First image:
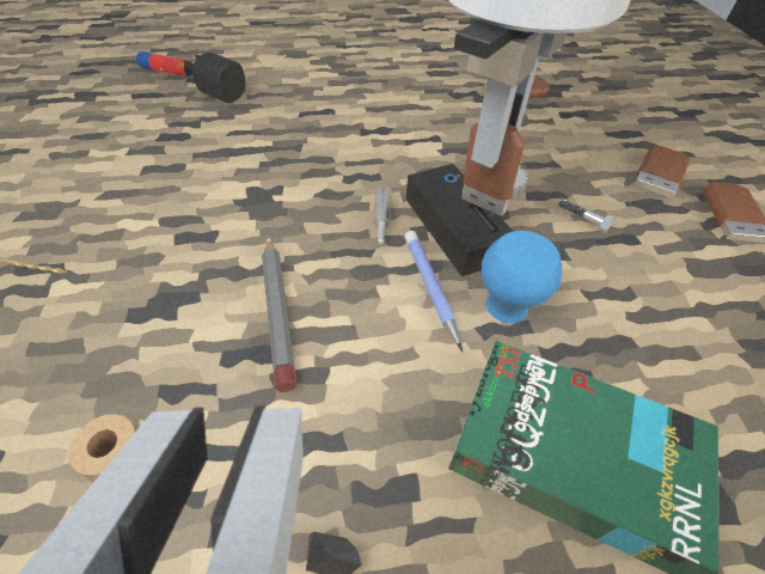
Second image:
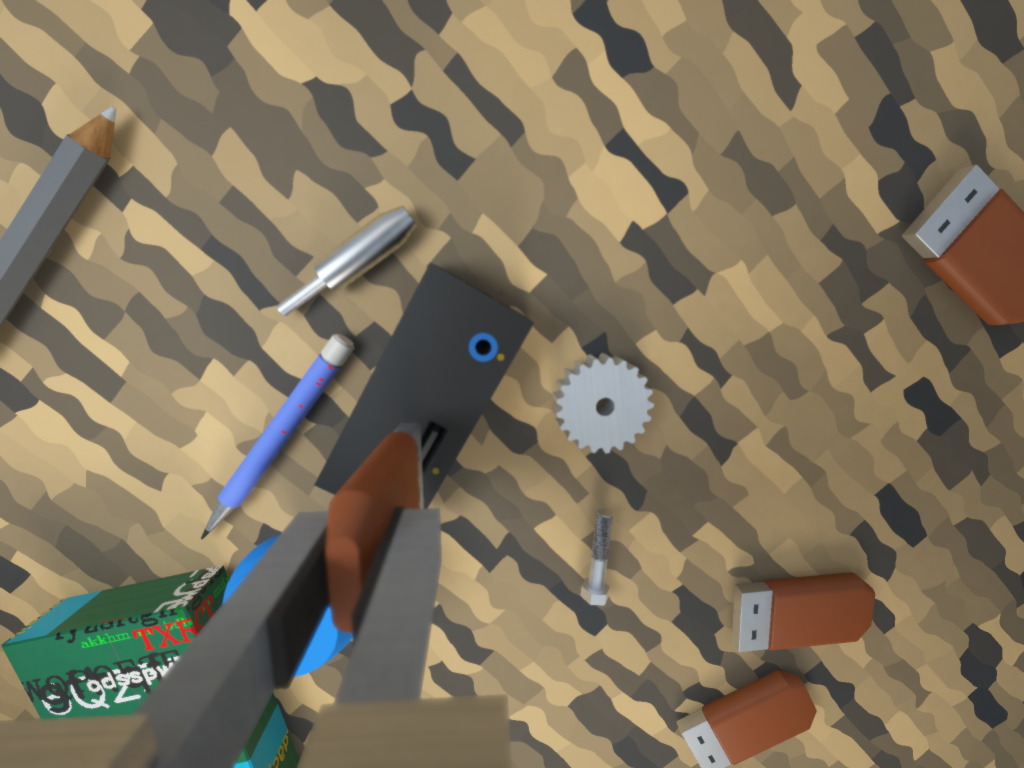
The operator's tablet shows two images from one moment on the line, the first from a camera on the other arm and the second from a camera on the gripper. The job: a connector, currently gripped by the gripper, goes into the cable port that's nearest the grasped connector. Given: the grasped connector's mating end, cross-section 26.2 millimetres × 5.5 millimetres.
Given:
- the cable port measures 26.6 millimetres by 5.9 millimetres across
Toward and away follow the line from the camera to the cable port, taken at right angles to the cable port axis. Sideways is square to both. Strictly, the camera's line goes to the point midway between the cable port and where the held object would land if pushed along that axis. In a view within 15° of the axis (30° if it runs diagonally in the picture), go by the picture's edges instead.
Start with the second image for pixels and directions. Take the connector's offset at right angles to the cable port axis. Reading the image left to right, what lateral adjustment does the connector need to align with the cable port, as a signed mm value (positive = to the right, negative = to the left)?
+1.2 mm
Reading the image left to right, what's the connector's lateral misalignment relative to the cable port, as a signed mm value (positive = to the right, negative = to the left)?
-1.2 mm
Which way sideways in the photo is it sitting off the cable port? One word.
left
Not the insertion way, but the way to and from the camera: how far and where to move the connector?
1.7 mm farther from the camera
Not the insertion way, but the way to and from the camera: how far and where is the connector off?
1.7 mm too close to the camera
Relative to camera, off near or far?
Near
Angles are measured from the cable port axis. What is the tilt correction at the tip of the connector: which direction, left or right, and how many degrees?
Left, 3.4°
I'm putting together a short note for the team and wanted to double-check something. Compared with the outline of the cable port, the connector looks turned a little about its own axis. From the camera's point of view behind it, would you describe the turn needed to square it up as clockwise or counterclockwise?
Clockwise
